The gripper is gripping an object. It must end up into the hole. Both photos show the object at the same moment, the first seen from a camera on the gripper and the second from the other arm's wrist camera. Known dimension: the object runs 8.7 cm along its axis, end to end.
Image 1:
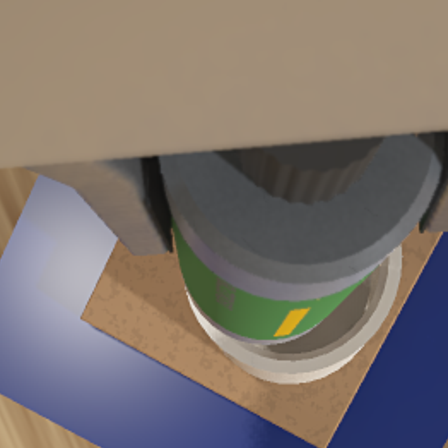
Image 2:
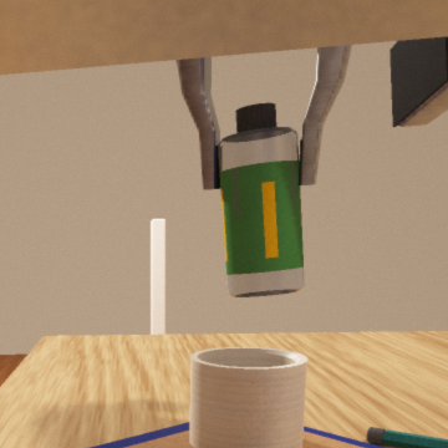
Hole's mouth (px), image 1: (291, 261)
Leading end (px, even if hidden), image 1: (263, 260)
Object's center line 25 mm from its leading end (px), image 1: (272, 231)
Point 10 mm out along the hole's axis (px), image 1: (291, 252)
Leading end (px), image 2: (265, 293)
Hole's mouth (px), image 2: (248, 357)
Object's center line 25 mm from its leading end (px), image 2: (263, 242)
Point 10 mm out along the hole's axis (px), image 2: (248, 337)
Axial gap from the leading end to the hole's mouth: 31.6 mm
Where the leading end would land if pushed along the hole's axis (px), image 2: (263, 355)
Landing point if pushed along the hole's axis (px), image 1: (267, 286)

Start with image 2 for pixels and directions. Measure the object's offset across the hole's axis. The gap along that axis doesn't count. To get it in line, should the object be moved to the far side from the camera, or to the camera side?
To the camera side, 4.9 mm.

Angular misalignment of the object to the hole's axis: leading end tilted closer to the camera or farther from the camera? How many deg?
1 degree closer

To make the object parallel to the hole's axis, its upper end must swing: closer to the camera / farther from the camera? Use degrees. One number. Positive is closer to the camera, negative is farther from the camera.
1

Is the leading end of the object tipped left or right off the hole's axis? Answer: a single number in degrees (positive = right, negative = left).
6

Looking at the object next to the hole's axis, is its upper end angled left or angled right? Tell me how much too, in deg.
6 degrees left
